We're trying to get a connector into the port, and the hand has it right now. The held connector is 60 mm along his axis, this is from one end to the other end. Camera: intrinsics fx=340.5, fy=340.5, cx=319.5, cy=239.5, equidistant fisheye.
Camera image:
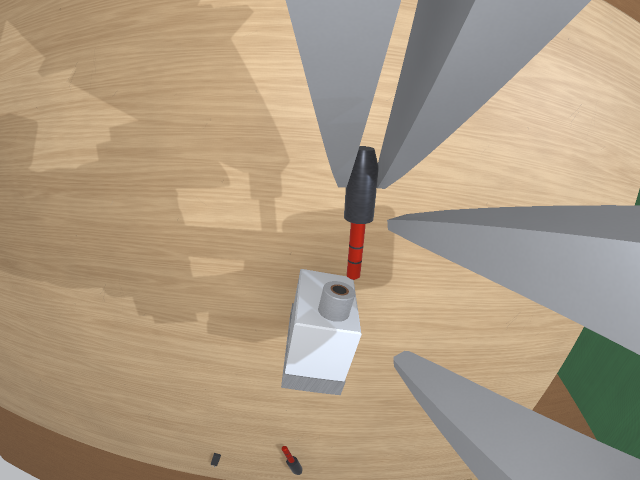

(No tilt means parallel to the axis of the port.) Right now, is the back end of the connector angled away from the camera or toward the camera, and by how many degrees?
Toward the camera, 5 degrees

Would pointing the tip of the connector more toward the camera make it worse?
No

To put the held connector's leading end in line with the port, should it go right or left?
Left
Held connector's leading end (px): x=353, y=277
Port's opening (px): x=339, y=289
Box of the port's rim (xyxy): [332, 285, 346, 294]
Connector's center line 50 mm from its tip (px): x=362, y=171
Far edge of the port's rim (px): x=340, y=286
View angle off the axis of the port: 58°
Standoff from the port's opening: 8.6 mm
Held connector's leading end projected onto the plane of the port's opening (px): x=348, y=292
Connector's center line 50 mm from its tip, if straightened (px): x=381, y=172
